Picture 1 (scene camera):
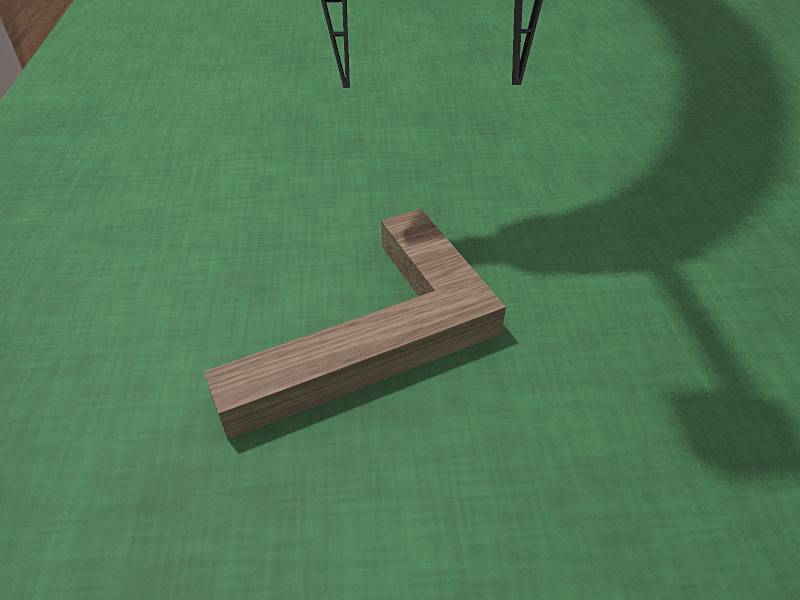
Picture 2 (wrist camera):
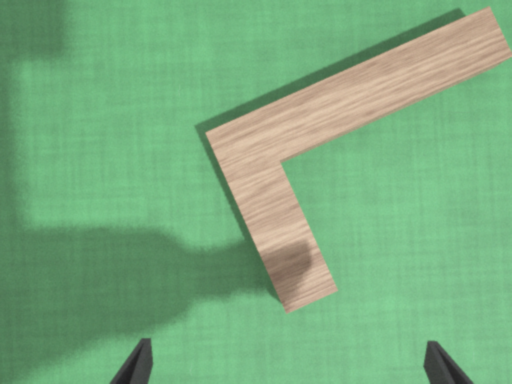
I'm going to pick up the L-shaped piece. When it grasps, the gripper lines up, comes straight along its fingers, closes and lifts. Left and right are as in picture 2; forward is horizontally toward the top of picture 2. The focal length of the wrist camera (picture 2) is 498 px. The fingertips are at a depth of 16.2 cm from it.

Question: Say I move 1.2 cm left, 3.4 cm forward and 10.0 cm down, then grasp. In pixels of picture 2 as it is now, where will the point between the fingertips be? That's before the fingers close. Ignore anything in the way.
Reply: [254, 234]

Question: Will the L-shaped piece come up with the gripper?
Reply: Yes

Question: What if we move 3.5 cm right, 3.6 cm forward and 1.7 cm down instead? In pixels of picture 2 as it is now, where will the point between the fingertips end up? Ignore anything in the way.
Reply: [382, 239]
